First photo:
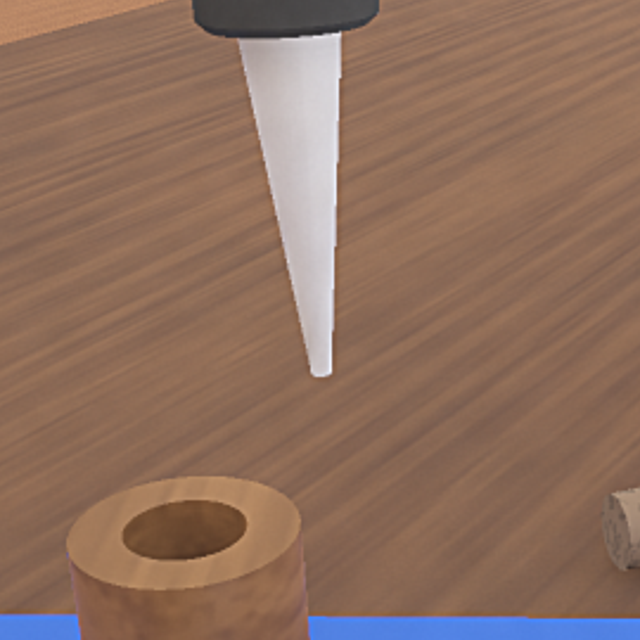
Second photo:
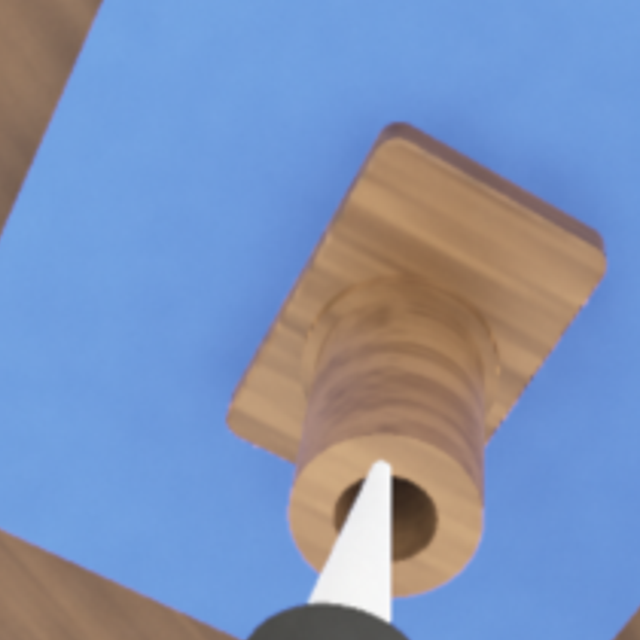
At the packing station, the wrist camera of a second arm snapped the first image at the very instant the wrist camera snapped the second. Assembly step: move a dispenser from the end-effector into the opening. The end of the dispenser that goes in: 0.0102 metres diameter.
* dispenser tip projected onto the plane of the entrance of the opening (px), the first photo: (330, 496)
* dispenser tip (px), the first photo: (321, 373)
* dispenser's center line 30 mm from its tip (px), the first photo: (294, 88)
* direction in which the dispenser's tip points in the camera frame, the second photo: [0.11, -0.60, 0.79]
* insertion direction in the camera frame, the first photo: [0.00, 0.89, 0.45]
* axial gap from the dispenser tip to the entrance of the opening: 14.8 mm
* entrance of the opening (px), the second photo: (385, 519)
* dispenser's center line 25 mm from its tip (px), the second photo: (351, 602)
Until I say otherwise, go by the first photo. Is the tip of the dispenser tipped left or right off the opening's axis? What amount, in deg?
right, 1 deg
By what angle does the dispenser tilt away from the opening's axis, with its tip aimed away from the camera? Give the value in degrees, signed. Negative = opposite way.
-4
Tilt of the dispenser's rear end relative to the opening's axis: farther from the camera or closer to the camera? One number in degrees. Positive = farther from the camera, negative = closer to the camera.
4
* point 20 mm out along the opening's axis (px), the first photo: (164, 355)
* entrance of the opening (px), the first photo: (184, 529)
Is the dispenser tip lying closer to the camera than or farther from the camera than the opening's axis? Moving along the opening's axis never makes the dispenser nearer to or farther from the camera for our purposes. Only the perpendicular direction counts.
farther
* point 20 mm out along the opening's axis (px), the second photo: (376, 615)
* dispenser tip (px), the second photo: (381, 469)
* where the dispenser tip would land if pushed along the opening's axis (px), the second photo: (388, 404)
